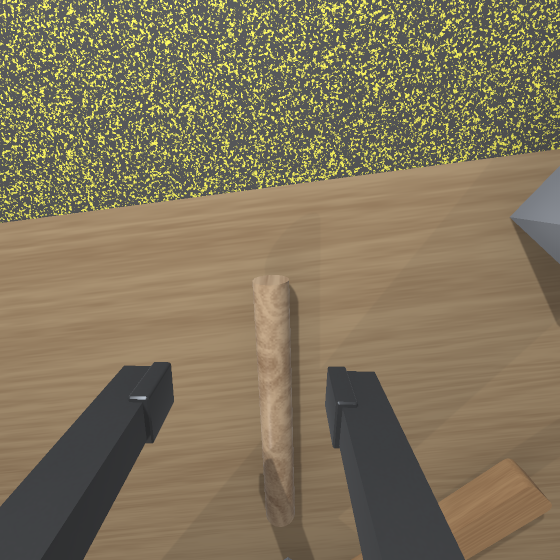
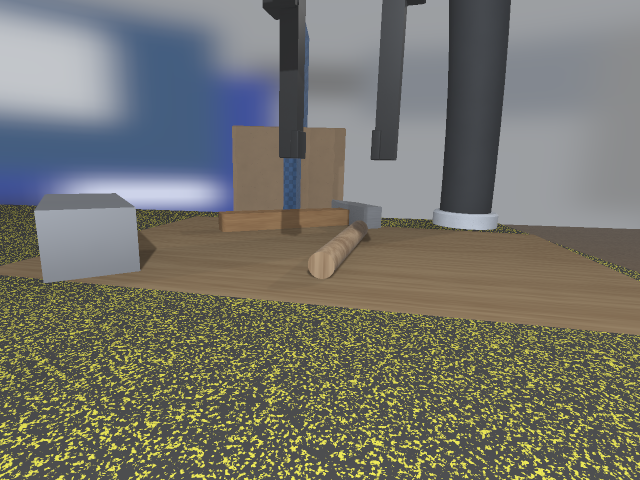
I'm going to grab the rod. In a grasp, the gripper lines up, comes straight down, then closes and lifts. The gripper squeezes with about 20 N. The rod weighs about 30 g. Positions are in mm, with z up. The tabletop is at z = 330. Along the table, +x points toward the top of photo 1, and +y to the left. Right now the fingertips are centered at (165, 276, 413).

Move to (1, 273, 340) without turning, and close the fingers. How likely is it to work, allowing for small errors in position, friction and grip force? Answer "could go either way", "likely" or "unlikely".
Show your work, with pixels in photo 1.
Open fingertips: (234, 525) and (307, 527)
Their height above the table: 10 mm
Way in: clear.
Between the pads: nothing. They close 6 mm to the side of it.
Answer: unlikely

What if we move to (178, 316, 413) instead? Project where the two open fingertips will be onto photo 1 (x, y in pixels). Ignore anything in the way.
(45, 345) and (203, 349)

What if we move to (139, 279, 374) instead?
(197, 381) and (305, 384)
